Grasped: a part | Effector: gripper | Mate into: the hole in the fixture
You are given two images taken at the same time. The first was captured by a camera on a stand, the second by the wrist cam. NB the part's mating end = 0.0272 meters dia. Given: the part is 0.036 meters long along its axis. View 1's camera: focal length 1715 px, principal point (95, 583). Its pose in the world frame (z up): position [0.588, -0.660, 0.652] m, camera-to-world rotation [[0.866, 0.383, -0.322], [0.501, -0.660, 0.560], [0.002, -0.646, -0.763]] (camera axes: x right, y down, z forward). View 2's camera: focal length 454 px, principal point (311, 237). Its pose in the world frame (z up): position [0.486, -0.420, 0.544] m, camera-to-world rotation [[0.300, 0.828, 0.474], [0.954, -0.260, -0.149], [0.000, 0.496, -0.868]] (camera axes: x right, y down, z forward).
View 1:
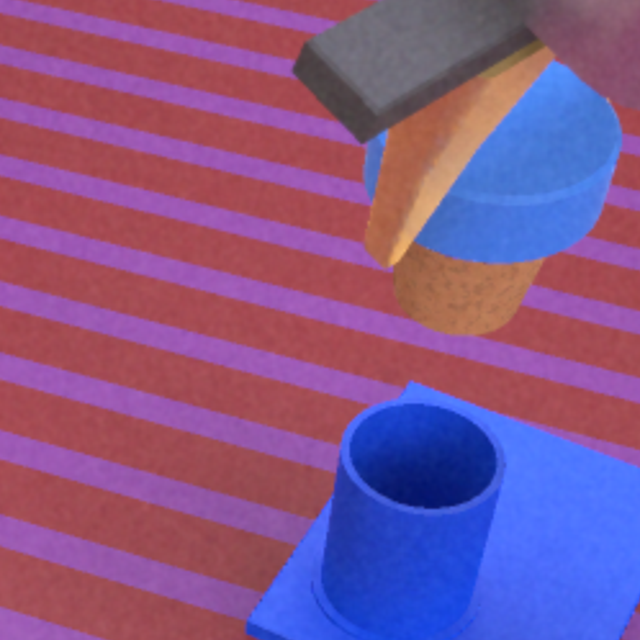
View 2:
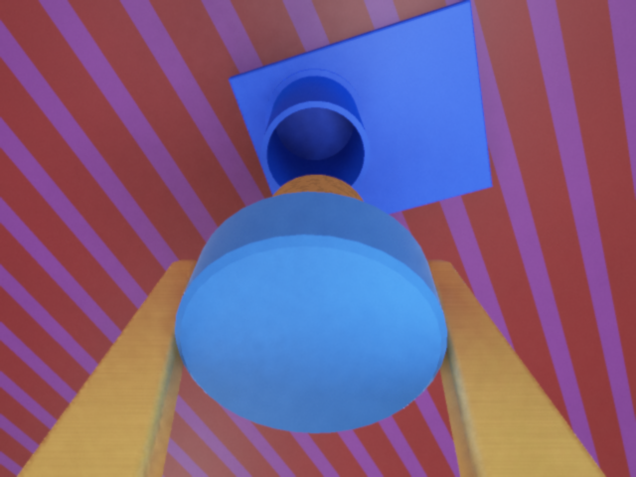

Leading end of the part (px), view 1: (456, 291)
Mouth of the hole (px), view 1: (422, 454)
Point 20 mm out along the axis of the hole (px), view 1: (439, 376)
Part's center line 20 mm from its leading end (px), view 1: (478, 200)
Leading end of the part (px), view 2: (316, 221)
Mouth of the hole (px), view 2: (315, 156)
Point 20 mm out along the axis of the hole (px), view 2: (316, 184)
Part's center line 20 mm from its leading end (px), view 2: (313, 281)
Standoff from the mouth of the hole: 40 mm
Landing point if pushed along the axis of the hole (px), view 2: (315, 156)
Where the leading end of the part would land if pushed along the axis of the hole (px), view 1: (422, 454)

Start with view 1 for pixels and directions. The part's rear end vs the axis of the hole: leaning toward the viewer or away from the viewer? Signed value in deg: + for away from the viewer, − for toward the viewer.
-3

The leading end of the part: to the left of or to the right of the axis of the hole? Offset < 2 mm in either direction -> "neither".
neither

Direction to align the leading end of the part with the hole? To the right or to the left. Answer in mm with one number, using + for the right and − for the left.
0

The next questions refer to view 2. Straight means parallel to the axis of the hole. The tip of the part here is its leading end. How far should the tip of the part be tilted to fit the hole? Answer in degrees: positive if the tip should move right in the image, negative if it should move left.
-2°

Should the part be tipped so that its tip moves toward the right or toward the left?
Its tip should move toward the left.
